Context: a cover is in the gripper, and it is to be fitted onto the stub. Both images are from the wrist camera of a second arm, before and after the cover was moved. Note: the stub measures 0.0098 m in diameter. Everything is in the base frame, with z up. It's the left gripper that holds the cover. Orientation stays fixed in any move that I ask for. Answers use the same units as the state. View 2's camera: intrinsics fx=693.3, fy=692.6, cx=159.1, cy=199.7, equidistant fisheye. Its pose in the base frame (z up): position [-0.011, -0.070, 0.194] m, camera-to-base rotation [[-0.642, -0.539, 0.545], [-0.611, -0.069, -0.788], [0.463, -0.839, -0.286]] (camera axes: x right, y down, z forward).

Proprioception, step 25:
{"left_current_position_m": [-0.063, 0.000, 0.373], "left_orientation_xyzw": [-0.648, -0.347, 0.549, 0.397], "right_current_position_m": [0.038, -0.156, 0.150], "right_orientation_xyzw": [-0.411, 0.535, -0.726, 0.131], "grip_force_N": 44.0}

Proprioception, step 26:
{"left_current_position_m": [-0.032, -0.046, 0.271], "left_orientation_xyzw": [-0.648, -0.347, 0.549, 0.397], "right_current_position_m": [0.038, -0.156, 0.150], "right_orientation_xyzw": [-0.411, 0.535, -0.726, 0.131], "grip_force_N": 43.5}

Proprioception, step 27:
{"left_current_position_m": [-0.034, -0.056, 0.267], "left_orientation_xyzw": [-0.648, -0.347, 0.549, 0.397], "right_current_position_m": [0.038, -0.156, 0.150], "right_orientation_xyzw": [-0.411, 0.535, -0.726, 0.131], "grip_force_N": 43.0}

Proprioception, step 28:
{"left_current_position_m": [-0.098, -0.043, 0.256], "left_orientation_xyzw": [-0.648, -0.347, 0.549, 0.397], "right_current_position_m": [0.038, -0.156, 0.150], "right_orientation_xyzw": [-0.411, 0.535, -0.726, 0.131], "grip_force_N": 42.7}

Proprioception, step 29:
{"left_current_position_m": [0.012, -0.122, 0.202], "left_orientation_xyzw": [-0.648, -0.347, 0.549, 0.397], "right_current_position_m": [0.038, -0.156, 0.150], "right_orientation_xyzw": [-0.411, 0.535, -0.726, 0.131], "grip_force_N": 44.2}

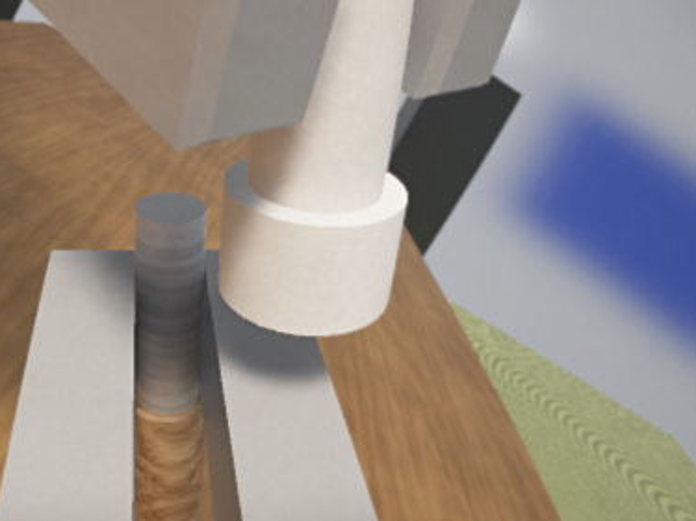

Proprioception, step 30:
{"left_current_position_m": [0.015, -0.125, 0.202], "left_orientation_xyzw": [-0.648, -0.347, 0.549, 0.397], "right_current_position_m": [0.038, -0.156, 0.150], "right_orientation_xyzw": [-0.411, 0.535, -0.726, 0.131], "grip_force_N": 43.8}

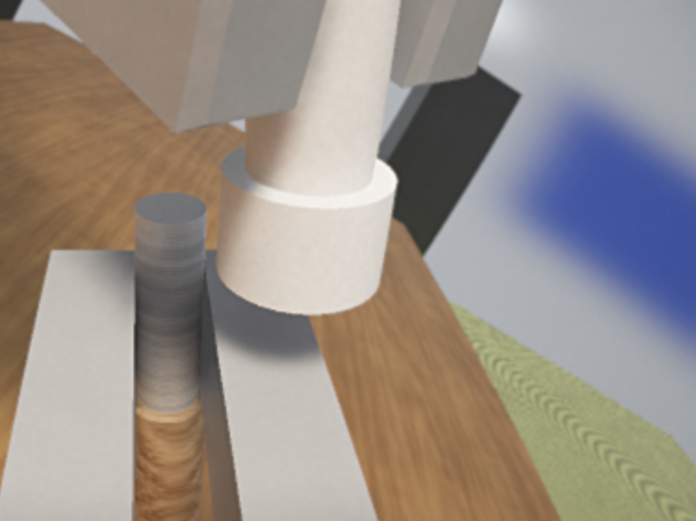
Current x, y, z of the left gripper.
[0.015, -0.125, 0.202]
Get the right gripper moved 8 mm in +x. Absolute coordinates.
[0.046, -0.156, 0.150]
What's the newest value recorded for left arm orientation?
[-0.648, -0.347, 0.549, 0.397]
